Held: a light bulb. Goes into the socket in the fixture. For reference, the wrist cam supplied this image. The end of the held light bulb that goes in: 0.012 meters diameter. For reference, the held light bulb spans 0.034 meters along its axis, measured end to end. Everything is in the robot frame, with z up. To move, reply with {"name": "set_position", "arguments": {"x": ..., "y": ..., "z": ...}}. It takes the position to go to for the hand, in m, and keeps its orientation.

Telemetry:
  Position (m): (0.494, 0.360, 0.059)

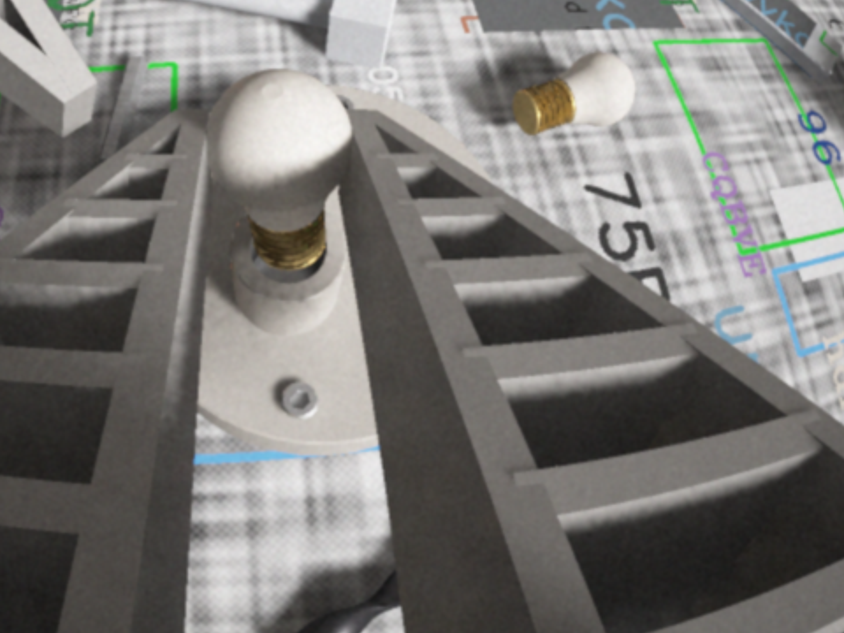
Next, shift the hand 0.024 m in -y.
{"name": "set_position", "arguments": {"x": 0.494, "y": 0.336, "z": 0.059}}
